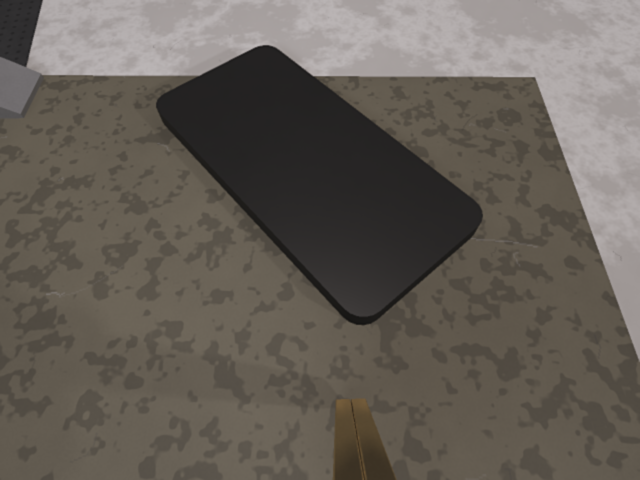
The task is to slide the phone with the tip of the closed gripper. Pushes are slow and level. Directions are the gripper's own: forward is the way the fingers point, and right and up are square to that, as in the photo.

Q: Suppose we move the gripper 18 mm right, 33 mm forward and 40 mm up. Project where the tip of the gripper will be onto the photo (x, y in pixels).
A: (385, 273)

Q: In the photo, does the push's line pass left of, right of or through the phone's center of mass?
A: Right of it

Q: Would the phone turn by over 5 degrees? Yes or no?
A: Yes

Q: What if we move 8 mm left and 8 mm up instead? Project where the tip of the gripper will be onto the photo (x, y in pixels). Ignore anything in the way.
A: (328, 386)
